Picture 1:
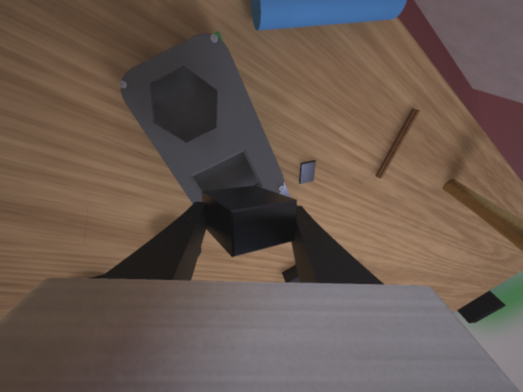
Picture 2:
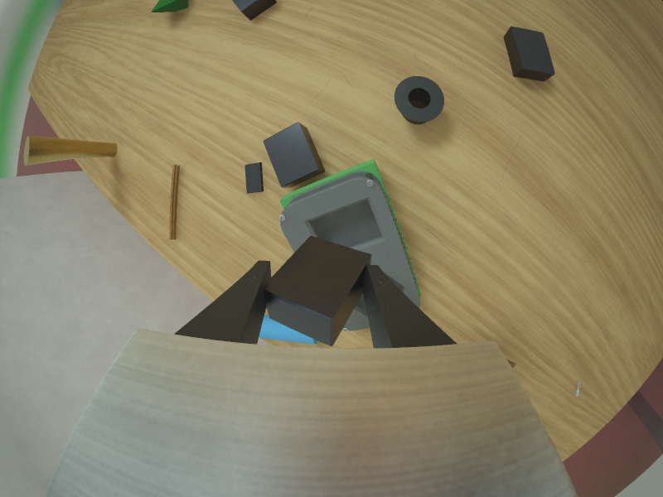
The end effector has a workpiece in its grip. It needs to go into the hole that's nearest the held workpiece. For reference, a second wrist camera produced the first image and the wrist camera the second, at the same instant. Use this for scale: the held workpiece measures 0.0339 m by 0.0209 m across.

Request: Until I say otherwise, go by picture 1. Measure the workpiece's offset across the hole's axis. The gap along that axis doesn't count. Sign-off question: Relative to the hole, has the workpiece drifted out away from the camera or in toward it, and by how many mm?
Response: Out away from the camera, 1.5 mm

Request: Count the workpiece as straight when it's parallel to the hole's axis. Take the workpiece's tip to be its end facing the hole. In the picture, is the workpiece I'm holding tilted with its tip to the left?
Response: Yes

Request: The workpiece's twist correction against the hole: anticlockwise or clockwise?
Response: The twist correction is anticlockwise.

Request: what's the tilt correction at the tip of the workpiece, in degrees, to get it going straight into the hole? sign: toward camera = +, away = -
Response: +9°

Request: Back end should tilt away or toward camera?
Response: away

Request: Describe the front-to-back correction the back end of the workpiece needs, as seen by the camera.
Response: Leaning away from the camera
